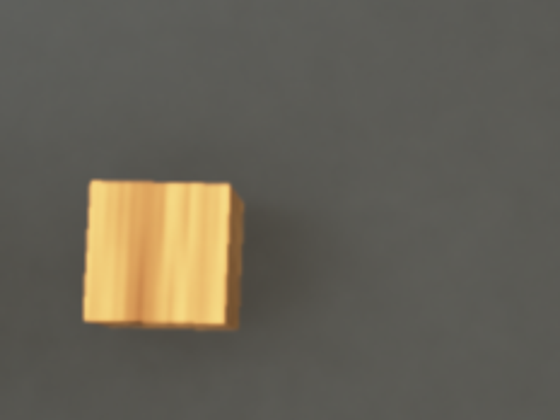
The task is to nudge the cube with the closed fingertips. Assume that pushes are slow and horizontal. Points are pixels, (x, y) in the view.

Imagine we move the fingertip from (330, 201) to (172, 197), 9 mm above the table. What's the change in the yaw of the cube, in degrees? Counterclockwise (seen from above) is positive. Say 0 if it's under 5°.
63
